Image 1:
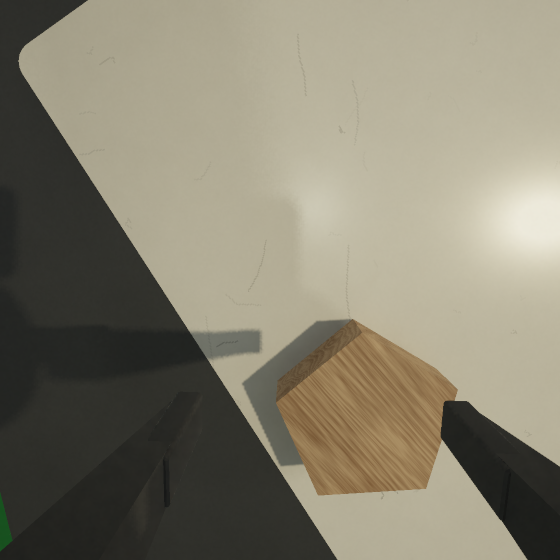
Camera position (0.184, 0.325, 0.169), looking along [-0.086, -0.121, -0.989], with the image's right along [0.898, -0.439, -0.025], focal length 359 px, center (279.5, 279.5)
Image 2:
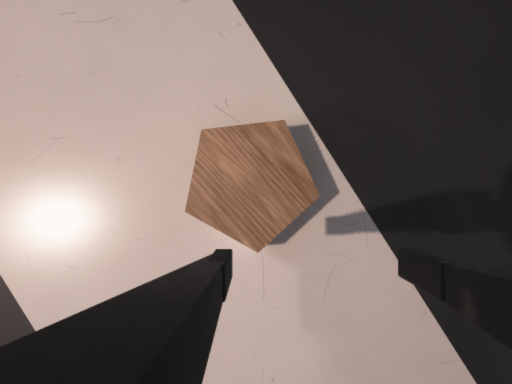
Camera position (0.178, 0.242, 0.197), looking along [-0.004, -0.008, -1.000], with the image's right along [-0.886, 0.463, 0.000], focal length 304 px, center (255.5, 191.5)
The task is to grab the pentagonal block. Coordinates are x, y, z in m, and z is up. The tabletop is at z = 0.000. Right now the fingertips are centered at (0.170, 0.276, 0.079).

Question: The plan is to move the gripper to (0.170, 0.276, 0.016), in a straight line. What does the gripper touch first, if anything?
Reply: The pentagonal block

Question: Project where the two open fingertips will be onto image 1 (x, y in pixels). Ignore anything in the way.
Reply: (236, 339) and (381, 343)
